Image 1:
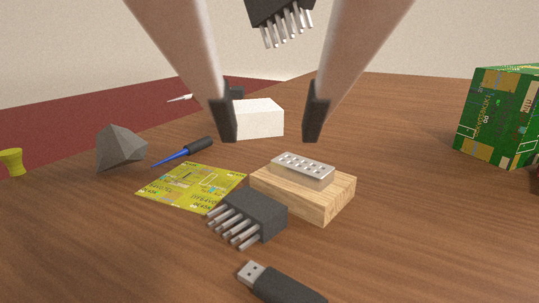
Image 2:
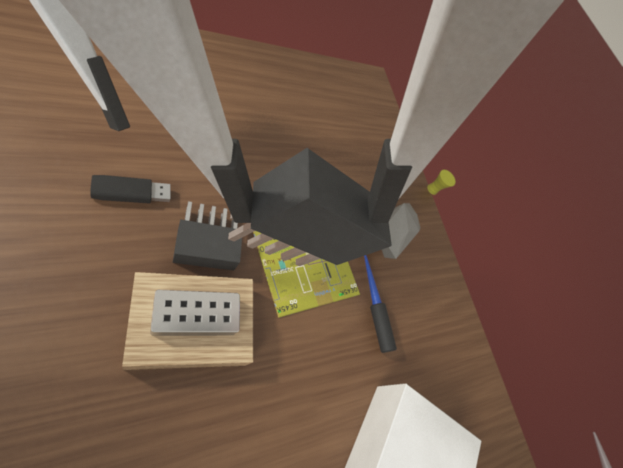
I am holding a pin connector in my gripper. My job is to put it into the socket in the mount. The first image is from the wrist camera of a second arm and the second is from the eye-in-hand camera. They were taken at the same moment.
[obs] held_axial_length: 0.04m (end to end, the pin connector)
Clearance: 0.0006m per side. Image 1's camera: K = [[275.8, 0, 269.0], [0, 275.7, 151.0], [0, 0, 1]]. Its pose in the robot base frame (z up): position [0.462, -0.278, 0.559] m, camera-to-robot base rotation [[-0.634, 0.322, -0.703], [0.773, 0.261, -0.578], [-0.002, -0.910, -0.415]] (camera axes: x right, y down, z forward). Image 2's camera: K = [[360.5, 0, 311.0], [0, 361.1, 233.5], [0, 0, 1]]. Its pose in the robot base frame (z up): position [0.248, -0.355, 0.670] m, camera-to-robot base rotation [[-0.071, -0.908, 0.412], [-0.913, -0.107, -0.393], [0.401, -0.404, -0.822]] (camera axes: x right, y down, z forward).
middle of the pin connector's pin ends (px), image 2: [267, 241]
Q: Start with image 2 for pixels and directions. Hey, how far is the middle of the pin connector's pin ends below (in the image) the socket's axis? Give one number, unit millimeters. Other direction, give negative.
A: -6.5
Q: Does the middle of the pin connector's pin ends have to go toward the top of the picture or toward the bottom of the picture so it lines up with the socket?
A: down
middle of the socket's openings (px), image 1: [302, 163]
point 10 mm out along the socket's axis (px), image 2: [201, 306]
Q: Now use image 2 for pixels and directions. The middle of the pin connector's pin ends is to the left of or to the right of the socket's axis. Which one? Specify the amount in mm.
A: 11.7 mm right
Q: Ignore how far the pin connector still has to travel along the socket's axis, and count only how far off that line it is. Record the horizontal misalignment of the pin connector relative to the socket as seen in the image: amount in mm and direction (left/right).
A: 11.7 mm right
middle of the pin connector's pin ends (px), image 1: [288, 38]
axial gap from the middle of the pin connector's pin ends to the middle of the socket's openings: 90.9 mm
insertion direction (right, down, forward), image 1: [0.00, 0.91, 0.41]
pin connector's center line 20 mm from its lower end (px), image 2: [306, 223]
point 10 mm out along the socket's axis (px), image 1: [302, 152]
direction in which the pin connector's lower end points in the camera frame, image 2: [-0.73, 0.32, 0.60]
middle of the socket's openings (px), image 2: [198, 311]
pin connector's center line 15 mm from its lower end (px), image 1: [281, 15]
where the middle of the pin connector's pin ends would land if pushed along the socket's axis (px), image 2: [220, 301]
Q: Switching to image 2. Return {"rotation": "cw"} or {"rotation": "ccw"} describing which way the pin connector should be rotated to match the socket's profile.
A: {"rotation": "ccw"}
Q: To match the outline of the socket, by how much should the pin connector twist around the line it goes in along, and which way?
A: Anticlockwise, 4°.
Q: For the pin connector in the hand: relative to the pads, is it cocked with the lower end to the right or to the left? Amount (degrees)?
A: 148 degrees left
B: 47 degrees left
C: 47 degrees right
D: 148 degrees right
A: B
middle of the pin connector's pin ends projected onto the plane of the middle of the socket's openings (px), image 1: [285, 161]
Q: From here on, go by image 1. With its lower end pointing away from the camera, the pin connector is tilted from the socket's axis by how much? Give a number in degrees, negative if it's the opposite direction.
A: -14
